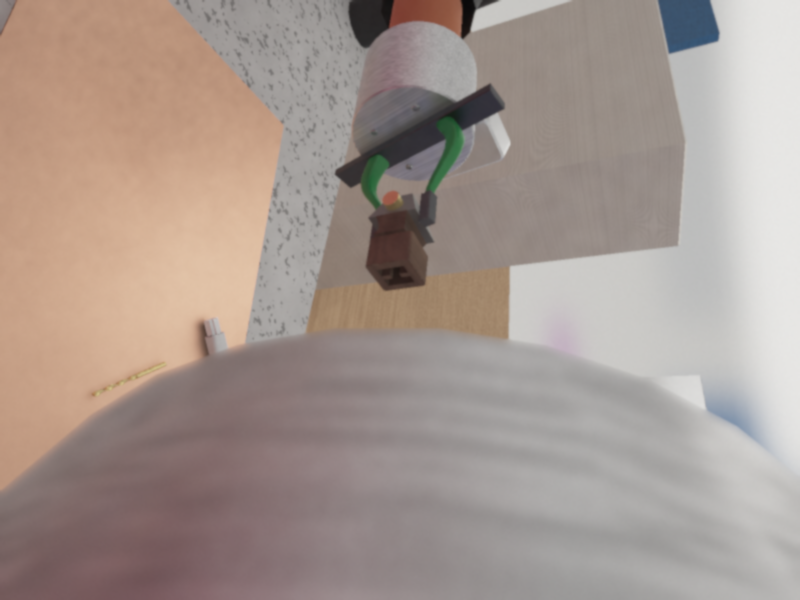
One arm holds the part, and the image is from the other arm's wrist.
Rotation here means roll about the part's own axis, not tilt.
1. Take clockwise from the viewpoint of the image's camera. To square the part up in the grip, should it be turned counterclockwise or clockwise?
counterclockwise
